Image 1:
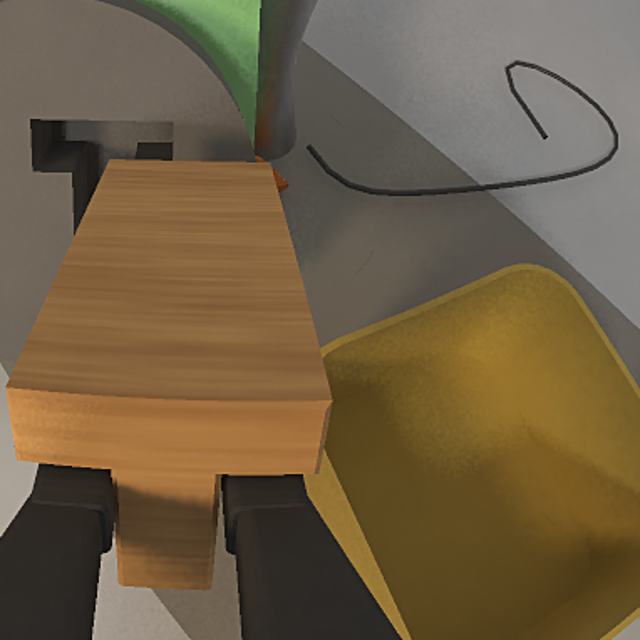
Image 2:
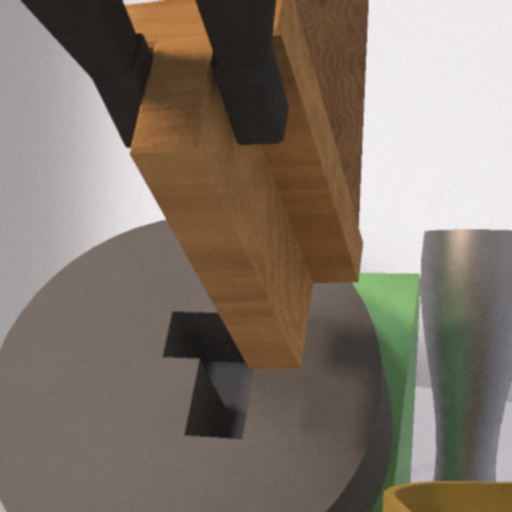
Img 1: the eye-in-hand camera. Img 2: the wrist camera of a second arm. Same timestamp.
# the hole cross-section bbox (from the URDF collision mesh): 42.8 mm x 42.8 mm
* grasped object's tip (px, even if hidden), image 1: (188, 233)
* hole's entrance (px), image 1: (102, 188)
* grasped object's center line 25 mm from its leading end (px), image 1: (184, 280)
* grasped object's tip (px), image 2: (285, 307)
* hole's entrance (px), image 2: (224, 373)
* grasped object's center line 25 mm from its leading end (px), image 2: (262, 255)
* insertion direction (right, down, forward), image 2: [0.25, 0.39, 0.89]
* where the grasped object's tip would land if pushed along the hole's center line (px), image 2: (307, 370)
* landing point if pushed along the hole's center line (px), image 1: (186, 182)
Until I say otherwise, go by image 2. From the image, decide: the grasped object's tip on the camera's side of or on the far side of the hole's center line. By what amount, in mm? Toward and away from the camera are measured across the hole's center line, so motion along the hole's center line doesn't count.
10.4 mm to the camera's side
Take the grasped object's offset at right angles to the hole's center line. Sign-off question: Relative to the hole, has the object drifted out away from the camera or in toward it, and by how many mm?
In toward the camera, 10.4 mm
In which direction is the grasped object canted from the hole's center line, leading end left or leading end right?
right
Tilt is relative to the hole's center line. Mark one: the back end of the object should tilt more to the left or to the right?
right
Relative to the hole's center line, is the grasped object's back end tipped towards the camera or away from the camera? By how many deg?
1° away
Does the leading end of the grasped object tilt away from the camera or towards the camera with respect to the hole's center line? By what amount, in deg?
1° towards
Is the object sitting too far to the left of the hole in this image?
No
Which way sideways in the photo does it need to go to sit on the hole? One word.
left
